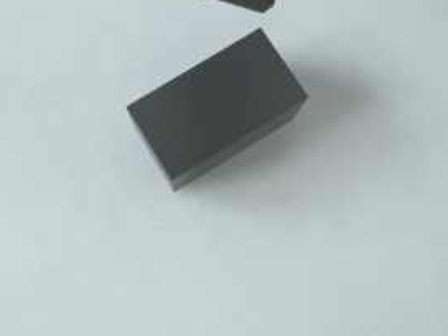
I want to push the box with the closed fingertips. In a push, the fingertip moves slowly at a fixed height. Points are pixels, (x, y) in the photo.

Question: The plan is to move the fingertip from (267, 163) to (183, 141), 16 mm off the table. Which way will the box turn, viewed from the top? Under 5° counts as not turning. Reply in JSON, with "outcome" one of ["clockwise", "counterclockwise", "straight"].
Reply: {"outcome": "clockwise"}
